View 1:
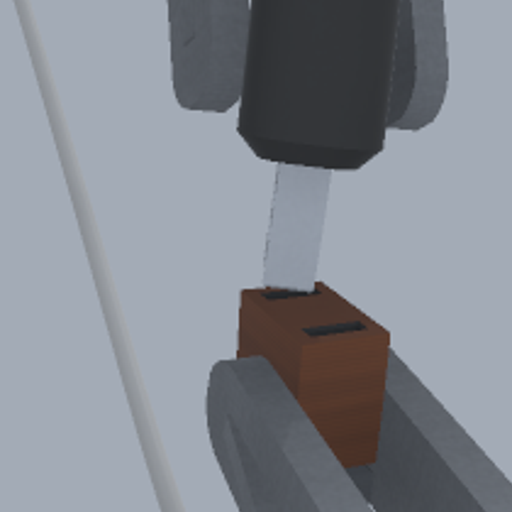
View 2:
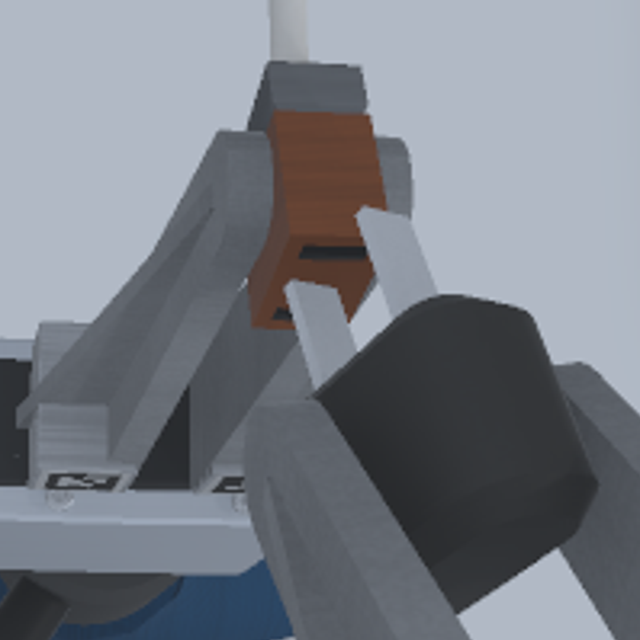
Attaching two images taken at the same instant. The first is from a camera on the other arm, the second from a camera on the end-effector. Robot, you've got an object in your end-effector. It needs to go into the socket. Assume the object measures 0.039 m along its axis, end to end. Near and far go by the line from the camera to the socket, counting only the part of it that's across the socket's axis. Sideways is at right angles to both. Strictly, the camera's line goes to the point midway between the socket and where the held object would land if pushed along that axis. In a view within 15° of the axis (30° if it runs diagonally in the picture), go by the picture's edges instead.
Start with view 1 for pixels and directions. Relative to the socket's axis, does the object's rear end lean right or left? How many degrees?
6° right
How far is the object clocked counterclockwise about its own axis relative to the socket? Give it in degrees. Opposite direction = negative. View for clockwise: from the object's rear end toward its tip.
-24
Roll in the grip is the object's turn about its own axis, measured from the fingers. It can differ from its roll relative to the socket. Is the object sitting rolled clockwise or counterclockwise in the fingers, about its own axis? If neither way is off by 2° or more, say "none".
clockwise
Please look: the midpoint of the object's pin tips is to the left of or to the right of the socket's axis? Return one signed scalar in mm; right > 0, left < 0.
-3.5
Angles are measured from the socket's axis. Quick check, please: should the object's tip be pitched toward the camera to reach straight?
No
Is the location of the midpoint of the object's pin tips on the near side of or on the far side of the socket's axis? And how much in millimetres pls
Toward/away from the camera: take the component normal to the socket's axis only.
8.1 mm to the far side
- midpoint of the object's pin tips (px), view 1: (286, 277)
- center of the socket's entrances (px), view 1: (312, 310)
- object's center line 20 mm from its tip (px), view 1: (309, 120)
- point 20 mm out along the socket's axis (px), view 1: (321, 146)
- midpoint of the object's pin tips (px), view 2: (344, 250)
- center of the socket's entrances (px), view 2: (319, 285)
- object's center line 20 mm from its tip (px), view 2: (399, 411)
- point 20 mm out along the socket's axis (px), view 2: (339, 448)
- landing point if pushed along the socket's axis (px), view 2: (343, 240)
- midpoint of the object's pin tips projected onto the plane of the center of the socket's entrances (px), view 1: (286, 287)
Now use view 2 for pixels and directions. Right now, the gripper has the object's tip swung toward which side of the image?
Left
